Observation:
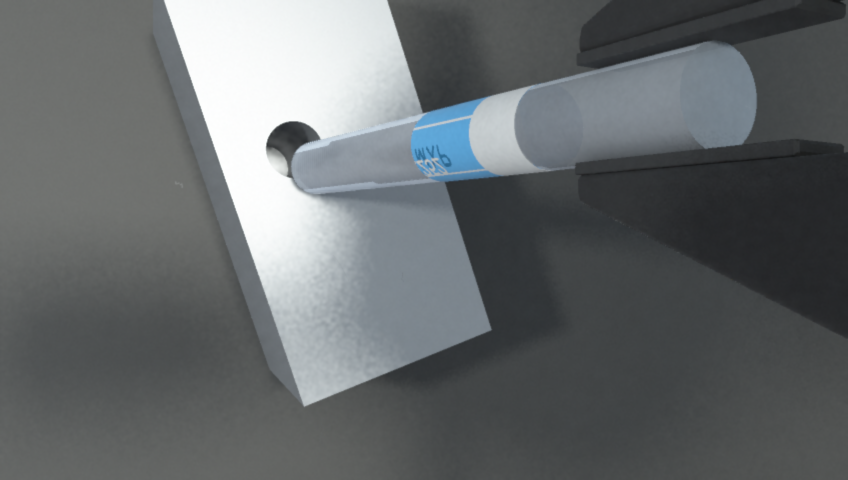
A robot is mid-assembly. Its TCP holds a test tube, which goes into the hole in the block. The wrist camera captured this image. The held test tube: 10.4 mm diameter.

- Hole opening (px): (294, 149)
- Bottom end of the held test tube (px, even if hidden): (314, 168)
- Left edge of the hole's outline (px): (265, 148)
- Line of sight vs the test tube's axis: 22.4 degrees
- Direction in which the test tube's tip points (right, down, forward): [-0.49, -0.01, 0.87]

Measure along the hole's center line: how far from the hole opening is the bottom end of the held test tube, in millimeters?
Hard to tell from nearly end-on: roughly 0 to 12 mm. A look from the side would settle it.
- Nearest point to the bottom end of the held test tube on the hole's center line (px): (296, 148)
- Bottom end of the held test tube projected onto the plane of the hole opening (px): (312, 169)

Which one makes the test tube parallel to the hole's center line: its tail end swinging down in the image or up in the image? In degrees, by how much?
Up, 0.8 degrees

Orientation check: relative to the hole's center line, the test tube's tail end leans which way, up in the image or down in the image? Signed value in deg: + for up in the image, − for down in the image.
-0.8

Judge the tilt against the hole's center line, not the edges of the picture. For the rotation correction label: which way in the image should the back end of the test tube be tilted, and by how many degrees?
Left, 11.0°

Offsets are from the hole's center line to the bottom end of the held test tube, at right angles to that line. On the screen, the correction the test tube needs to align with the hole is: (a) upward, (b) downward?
(a) upward

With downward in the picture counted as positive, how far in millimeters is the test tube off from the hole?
+3.8 mm
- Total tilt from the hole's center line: 11.0 degrees
